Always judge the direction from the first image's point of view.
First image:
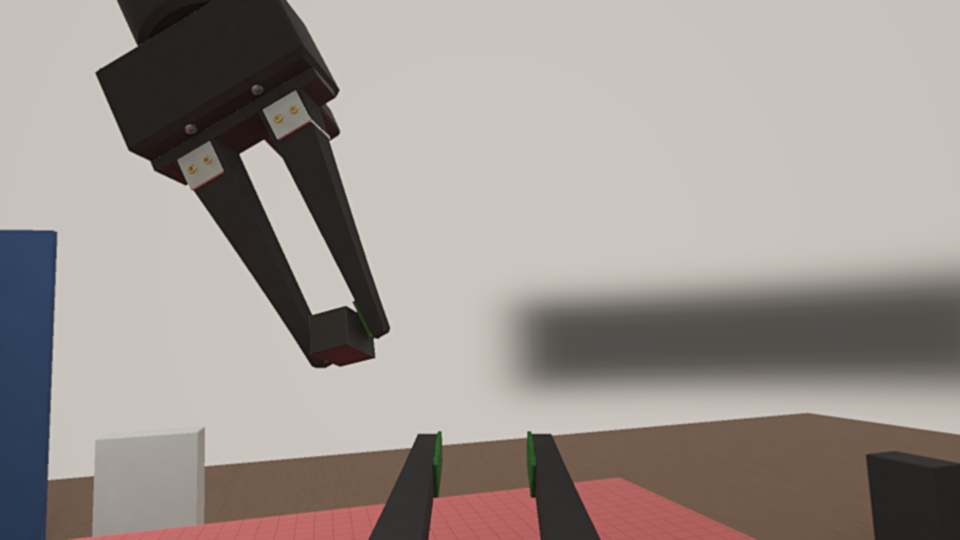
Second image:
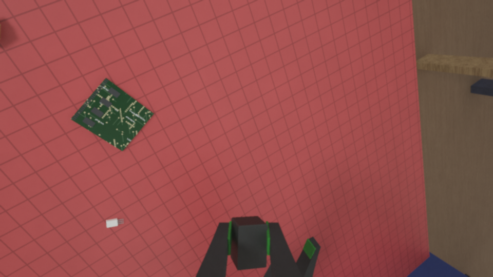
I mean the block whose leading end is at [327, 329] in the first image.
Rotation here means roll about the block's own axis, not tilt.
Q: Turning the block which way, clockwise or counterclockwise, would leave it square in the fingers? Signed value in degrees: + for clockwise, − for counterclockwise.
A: -16.2
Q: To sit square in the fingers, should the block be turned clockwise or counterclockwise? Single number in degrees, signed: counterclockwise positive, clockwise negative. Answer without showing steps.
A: 16.2
